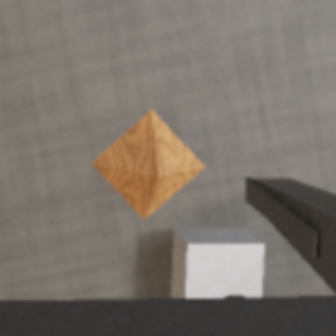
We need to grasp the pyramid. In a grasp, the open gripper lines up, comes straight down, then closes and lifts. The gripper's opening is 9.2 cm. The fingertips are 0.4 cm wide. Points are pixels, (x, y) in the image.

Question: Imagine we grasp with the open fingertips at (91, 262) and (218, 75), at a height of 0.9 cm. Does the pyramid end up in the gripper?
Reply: No
